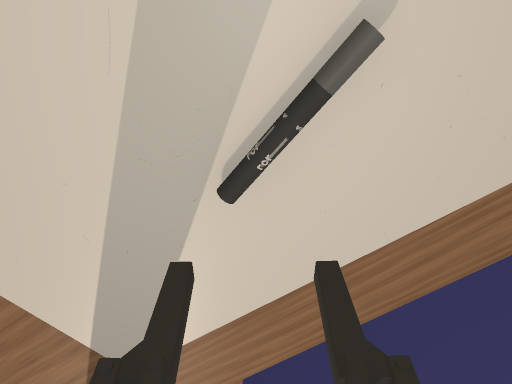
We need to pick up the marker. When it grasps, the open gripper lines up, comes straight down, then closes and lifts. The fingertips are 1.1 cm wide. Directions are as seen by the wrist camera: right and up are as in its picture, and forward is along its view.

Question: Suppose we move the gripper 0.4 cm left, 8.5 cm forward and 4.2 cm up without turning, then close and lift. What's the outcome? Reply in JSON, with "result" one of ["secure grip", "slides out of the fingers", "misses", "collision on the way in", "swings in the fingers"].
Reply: {"result": "slides out of the fingers"}

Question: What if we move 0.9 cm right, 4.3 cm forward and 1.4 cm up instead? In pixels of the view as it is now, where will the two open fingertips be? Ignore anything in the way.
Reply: [222, 229] and [317, 228]

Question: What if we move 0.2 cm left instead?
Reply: [188, 271] and [309, 270]

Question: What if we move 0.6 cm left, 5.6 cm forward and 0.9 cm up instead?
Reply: [200, 235] and [289, 234]

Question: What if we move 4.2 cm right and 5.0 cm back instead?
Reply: [301, 307] and [478, 306]

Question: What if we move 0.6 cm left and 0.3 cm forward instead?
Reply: [182, 269] and [300, 268]
